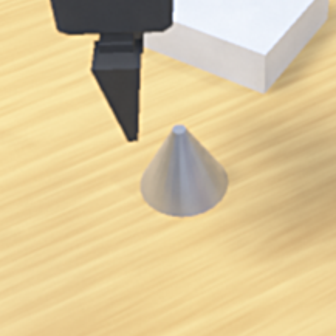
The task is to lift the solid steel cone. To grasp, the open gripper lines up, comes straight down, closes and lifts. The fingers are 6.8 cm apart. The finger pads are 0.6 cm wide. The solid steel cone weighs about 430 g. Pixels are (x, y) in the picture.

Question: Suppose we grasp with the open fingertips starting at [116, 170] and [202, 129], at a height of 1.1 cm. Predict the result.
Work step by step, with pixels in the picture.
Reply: Way in: clear.
The fingers overlap it by 0.2 cm from their tips.
They only catch its edge, so the first finger pushes it aside.
Answer: A finger catches its edge, and pushes it aside.
